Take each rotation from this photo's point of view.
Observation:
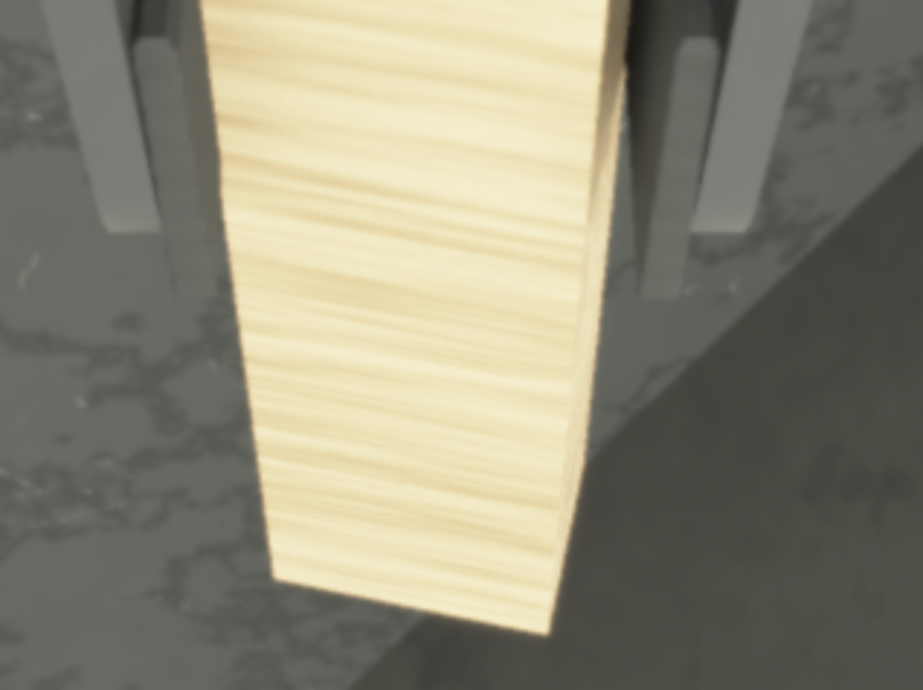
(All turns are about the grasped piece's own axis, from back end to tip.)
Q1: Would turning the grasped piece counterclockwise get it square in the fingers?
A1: Yes
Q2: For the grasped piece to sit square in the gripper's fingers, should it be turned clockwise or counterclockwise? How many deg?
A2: Counterclockwise, 12.6°
